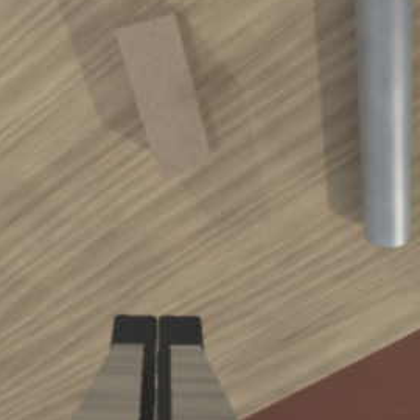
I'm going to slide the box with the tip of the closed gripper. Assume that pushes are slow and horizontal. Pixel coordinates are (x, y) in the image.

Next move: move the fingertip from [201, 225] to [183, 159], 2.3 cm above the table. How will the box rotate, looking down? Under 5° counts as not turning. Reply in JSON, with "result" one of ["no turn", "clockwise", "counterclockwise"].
{"result": "no turn"}
